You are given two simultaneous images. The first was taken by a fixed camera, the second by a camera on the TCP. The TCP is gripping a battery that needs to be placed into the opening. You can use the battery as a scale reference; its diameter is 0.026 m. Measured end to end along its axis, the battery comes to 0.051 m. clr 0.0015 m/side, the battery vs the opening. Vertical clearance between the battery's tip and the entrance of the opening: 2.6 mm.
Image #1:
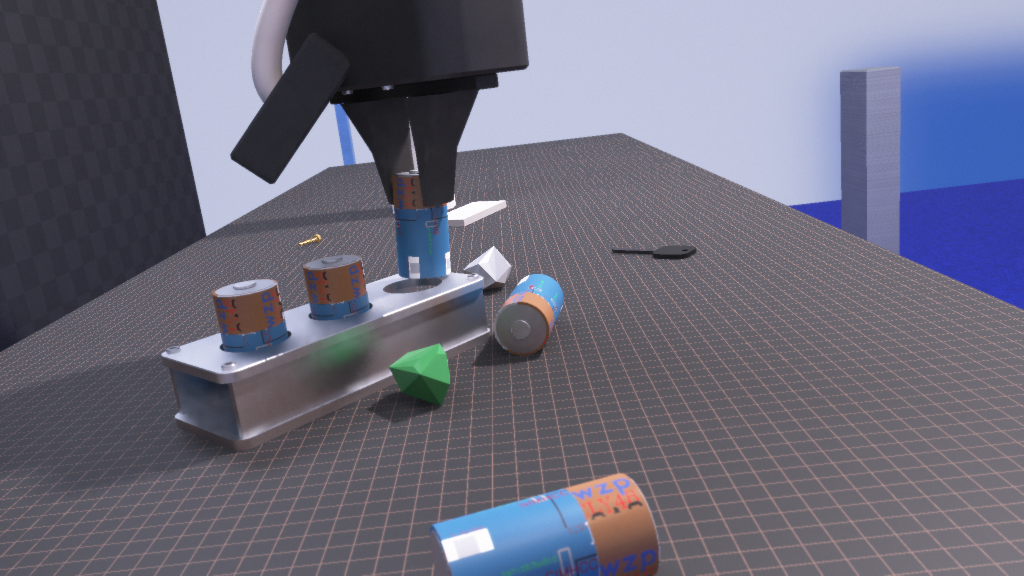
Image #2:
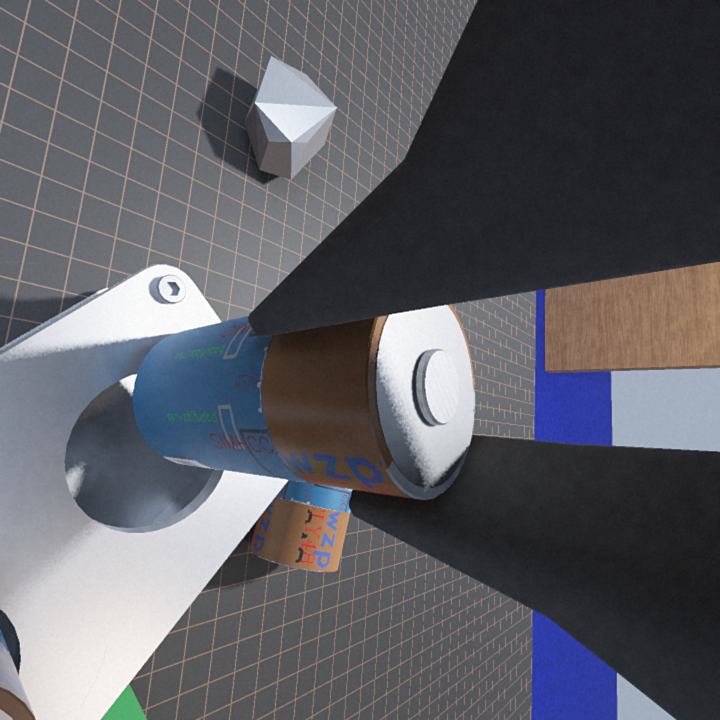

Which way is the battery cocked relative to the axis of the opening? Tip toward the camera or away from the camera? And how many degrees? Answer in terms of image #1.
2 degrees toward
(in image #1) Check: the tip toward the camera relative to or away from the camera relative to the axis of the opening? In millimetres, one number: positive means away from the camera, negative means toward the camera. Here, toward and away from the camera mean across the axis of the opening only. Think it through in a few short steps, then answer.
Image #1: tip at (424, 273), opening at (412, 285)
Image #2: tip at (201, 396), opening at (158, 450)
Let g be the gap along the axis, d the offset away from image #1's camera, and s the offset to the right in image #1
s ≈ 6.8 mm
In image #1 it looks 4.8 mm out along the axis: 0.97 g + 0.23 d = 4.8
In image #2 it looks -11.4 mm across the axis (down is positive): -0.95 d - 0.32 s = -11.4
Solving: g = 2.6 mm, d = 9.7 mm
Final answer: 9.7
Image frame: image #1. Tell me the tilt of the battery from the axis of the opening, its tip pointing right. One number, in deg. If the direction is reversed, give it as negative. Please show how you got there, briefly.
Tip at (424, 273)
30 mm back along its center line: (421, 214)
If it were straight, that would be at (416, 214)
The difference has a component of 5.0 px right
At about 2.05 px/mm, that's 5.0 / 2.05 = 2.4 mm
Its tail end leans asin(2.4 / 30) = 5° that way, so its tip points left
Final answer: -5
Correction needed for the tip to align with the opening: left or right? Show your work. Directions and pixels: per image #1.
Tip at (424, 273), opening at (412, 285)
Gap along the axis ≈ 2.6 mm
Pushed straight in, it lands at (425, 278)
Its miss has a component of 13.8 px right
Scale that way ≈ 2.03 px/mm
Offset = 13.8 / 2.03 = 6.8 mm
Final answer: left
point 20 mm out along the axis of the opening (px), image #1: (406, 245)
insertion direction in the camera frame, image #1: [0.11, 0.96, 0.25]
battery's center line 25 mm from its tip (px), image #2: (290, 392)
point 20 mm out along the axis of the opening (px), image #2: (212, 462)
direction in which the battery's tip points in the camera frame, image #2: [-0.79, 0.07, 0.61]
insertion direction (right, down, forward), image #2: [-0.73, 0.05, 0.68]
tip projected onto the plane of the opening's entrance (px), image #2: (195, 396)
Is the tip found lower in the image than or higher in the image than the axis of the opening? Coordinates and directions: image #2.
higher
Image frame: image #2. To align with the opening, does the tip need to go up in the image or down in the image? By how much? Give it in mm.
10.8 mm down
